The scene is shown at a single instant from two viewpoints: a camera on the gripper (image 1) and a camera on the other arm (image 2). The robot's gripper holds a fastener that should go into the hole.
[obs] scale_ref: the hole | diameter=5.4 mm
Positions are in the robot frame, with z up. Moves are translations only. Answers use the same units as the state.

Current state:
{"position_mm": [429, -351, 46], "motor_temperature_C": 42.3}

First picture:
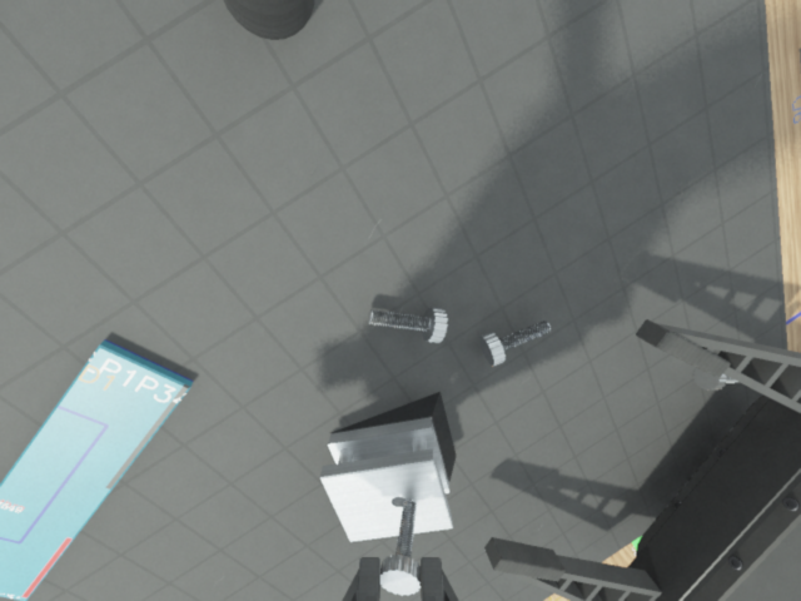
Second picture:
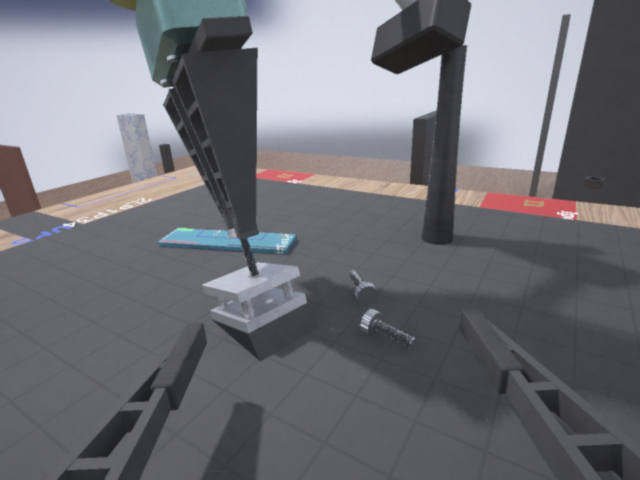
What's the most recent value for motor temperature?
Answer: 42.3 C
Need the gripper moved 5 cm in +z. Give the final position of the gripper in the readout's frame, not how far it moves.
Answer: [429, -351, 96]
